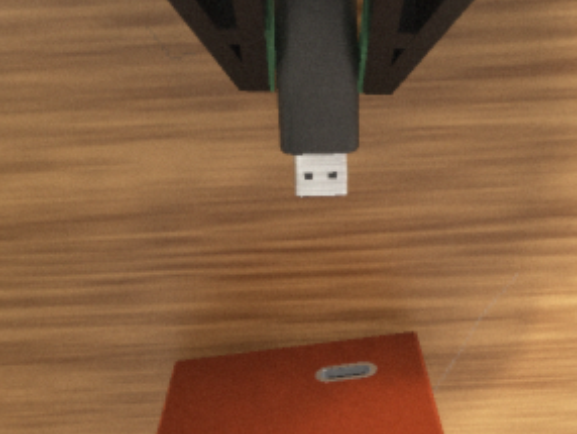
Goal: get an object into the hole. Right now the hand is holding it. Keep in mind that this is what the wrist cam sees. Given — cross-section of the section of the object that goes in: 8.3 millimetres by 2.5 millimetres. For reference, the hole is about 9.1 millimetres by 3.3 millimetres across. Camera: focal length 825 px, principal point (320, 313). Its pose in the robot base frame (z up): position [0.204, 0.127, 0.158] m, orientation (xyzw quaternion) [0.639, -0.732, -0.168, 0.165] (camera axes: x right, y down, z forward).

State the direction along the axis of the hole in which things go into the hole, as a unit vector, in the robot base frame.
[-1.00, 0.00, 0.00]
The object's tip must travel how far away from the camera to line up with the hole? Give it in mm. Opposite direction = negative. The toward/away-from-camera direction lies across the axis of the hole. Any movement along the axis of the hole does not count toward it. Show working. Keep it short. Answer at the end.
Tip at (321, 195), hole at (346, 372)
Gap along the axis ≈ 35.1 mm
Pushed straight in, it lands at (347, 385)
Its miss has a component of 13.6 px closer to the camera
Scale that way ≈ 3.0 px/mm
Offset = 13.6 / 3.0 = 4.5 mm
=> +4.5
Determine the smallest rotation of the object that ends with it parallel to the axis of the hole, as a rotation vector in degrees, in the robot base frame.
[0, -5, 6]
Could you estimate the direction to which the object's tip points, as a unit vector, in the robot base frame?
[-0.99, 0.10, 0.08]
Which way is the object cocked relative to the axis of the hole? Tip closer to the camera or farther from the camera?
Closer
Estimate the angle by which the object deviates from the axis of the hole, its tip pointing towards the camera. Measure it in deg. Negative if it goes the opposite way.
+5
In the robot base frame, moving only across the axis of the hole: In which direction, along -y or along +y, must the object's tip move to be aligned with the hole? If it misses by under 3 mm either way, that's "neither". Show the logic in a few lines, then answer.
Move right ≈ 0.2 mm, along [0.00, -1.00, -0.02]
Move farther from the camera ≈ 4.5 mm, along [0.00, 0.02, -1.00]
y: 0.2 × -1.0 + 4.5 × 0.02 = -0.1 mm
=> neither
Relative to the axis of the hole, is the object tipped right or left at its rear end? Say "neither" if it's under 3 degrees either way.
Right
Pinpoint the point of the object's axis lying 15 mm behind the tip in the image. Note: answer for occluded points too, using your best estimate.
(318, 96)
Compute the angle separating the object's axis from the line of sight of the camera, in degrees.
76
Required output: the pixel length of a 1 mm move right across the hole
5.6
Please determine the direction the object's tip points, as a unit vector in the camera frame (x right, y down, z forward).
[0.03, 0.92, 0.38]
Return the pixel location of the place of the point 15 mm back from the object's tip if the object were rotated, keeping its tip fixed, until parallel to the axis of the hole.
(308, 98)
